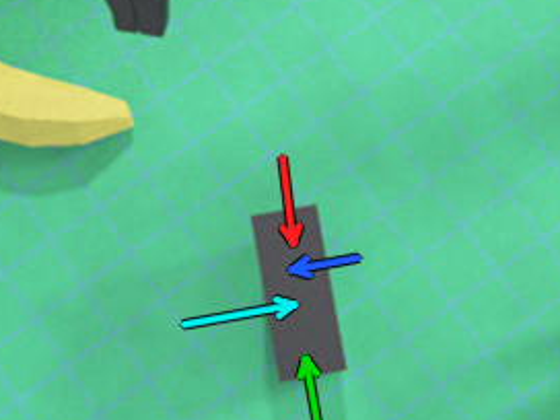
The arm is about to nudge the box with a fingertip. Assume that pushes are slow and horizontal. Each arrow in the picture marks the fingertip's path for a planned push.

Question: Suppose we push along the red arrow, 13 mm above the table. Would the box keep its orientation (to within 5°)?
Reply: Yes.
